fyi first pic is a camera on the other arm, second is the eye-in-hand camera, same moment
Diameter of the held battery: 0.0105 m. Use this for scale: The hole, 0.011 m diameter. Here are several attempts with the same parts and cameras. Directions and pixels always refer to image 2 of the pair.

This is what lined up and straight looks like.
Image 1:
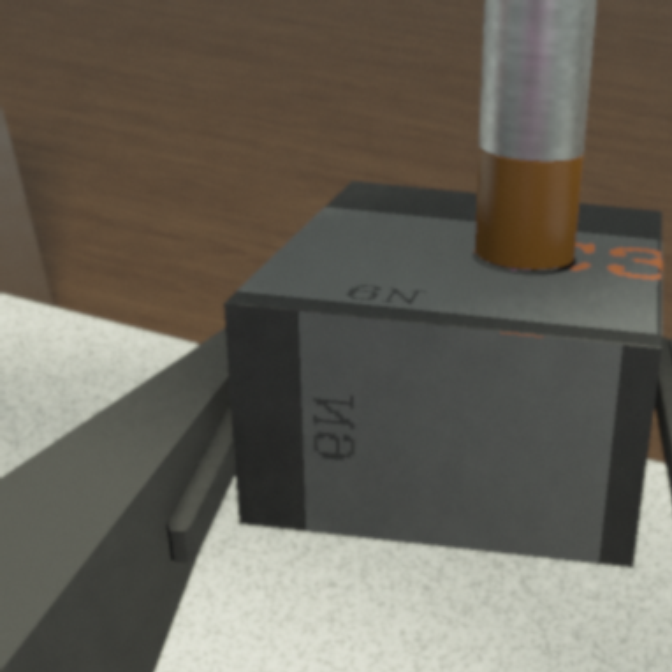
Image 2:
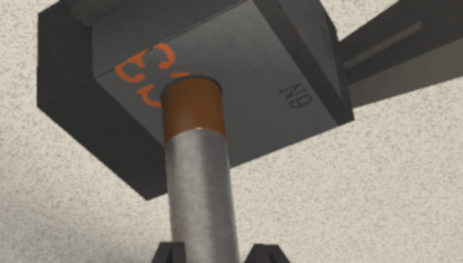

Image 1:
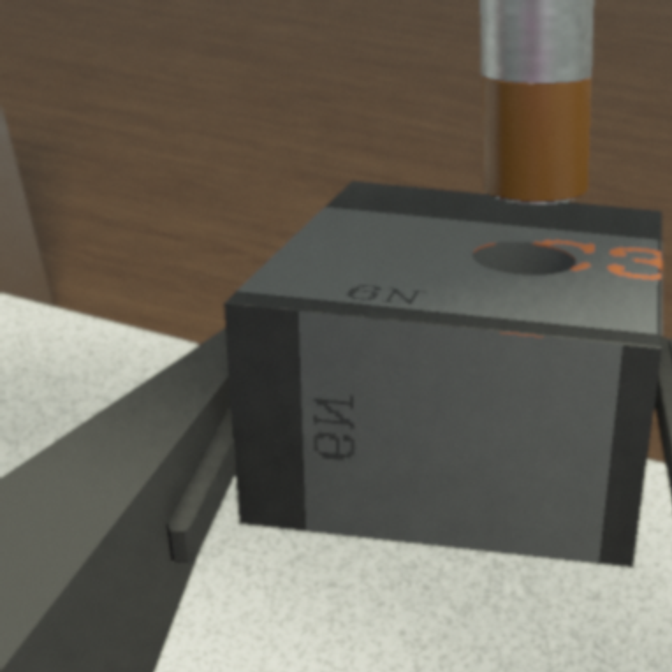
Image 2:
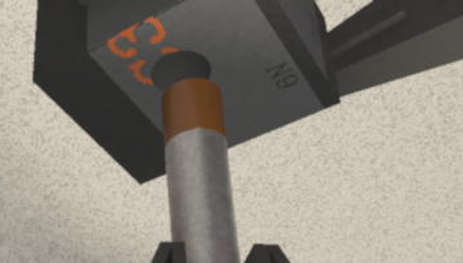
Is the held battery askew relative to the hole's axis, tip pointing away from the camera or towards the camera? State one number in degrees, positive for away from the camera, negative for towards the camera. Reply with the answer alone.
-3
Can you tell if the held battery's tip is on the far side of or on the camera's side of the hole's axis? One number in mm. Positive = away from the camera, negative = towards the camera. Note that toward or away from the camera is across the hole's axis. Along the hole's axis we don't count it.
-2
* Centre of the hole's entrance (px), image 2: (180, 73)
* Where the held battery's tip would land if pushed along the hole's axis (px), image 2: (188, 65)
